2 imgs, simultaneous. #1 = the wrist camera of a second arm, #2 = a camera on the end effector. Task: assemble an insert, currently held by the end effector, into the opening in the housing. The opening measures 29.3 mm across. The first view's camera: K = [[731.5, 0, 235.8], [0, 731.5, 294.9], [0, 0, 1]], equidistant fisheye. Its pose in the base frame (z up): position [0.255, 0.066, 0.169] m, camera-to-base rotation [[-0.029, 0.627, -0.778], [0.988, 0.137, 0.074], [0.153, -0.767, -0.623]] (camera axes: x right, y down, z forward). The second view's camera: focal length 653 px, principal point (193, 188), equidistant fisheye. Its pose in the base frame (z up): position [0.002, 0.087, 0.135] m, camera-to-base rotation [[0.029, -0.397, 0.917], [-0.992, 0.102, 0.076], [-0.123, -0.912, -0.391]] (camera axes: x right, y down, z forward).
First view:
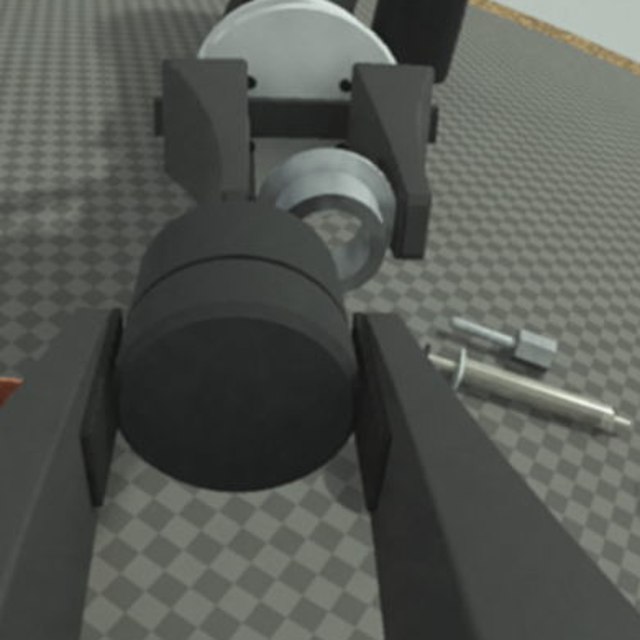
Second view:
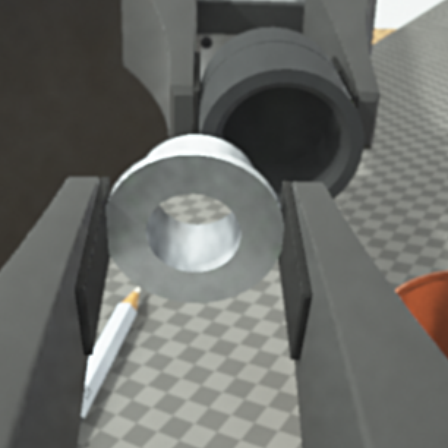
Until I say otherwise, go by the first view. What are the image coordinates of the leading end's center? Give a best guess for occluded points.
(329, 246)
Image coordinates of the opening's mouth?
(237, 292)
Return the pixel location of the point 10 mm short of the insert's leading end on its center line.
(326, 226)
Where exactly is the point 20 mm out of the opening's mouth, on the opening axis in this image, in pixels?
(238, 243)
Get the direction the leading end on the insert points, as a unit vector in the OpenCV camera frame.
[-0.05, 0.51, -0.86]
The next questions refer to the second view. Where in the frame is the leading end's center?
(197, 189)
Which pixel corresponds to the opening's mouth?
(282, 147)
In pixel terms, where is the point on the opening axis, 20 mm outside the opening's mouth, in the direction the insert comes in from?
(292, 191)
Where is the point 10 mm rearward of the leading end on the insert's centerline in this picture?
(194, 216)
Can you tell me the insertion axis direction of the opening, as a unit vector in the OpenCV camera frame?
[0.01, -0.50, 0.87]
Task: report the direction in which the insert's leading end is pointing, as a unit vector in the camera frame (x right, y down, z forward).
[0.06, -0.52, 0.85]
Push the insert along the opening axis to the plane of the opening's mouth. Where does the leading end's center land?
(198, 146)
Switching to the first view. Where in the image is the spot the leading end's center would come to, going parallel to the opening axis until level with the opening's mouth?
(339, 295)
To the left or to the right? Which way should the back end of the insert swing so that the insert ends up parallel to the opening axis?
Left
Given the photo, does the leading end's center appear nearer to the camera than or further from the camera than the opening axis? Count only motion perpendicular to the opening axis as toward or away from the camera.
Further
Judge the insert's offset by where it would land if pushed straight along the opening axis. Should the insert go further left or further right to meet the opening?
left
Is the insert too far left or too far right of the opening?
right
